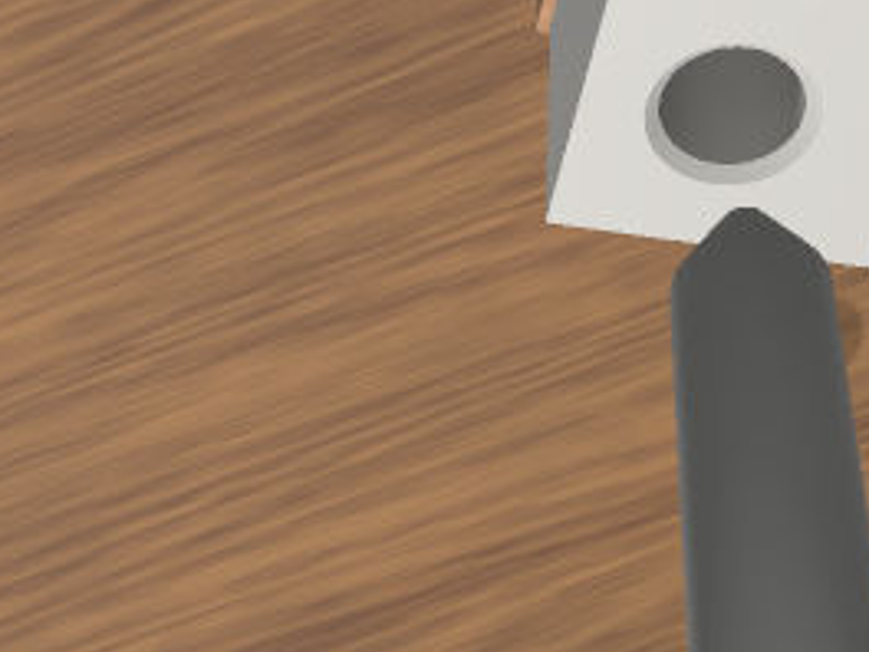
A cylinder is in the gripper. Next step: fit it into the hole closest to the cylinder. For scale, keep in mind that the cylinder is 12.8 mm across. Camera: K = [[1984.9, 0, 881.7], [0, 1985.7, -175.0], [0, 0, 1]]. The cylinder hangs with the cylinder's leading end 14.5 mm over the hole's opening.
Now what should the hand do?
It's lined up and straight, so push it straight in.
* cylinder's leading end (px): [744, 226]
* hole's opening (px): [733, 115]
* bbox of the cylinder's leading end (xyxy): [719, 206, 769, 245]
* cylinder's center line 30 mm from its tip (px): [774, 518]
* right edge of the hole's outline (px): [807, 107]
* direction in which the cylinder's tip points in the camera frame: [-0.13, -0.50, 0.86]
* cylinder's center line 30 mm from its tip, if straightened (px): [774, 518]
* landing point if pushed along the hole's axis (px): [733, 116]
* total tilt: 0°
